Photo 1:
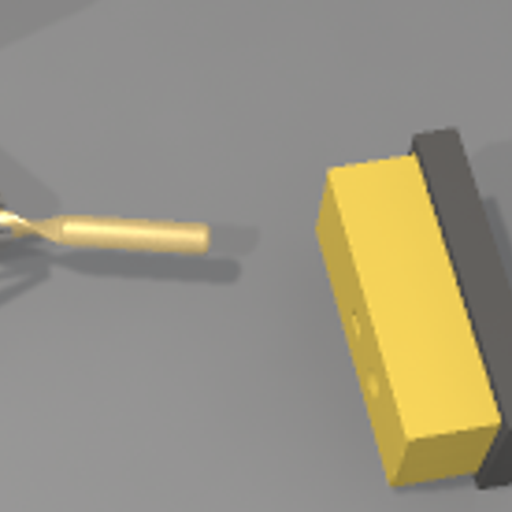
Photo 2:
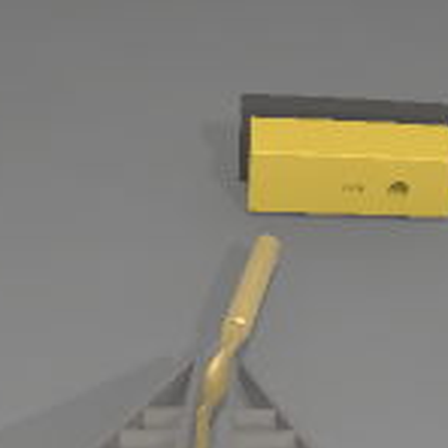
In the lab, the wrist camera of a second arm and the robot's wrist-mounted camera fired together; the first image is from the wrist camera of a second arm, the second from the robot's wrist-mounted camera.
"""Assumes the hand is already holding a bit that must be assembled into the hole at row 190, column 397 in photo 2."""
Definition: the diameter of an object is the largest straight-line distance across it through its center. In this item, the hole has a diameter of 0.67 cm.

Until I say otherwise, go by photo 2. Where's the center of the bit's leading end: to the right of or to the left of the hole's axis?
left
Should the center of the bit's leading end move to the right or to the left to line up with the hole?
right
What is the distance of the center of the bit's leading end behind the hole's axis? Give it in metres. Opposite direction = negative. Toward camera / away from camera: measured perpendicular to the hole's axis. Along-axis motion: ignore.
-0.0108
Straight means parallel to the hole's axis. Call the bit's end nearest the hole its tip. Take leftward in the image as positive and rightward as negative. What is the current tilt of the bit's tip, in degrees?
-14.7°
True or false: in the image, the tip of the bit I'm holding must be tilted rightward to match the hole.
False
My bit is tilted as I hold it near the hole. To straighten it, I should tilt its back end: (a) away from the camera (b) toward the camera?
a
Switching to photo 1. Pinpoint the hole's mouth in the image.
(373, 383)
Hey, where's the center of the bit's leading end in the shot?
(208, 239)
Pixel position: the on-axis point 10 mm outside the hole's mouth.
(326, 391)
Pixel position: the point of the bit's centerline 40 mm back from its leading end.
(22, 226)
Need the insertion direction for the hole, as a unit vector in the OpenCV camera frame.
[0.98, -0.18, 0.07]
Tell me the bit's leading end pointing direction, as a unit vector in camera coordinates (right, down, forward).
[1.00, 0.07, -0.02]
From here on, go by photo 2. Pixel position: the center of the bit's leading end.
(268, 242)
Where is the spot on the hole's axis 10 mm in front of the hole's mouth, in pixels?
(403, 211)
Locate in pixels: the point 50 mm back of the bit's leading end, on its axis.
(213, 389)
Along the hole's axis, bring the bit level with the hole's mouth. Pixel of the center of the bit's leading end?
(266, 183)
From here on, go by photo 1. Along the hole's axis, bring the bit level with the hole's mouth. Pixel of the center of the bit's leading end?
(326, 219)
